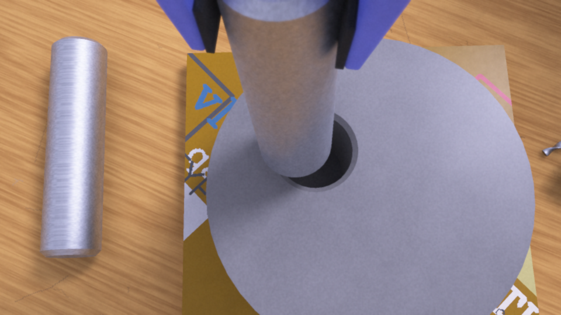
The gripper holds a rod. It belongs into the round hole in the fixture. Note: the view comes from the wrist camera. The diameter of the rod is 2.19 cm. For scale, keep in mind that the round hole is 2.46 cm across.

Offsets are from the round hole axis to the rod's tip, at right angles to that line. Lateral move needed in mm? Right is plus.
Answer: 6 mm
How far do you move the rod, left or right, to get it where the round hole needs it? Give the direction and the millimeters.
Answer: 6 mm right
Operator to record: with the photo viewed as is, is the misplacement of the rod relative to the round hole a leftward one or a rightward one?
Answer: Leftward
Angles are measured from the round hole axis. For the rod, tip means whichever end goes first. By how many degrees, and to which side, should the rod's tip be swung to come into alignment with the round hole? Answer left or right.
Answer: 3 degrees, left
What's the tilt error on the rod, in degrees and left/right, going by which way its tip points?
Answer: 3° right
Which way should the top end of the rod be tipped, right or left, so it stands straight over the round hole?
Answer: It should be tipped right.
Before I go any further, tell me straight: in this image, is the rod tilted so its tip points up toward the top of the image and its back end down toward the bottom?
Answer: No
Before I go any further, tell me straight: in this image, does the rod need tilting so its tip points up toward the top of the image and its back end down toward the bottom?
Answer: Yes
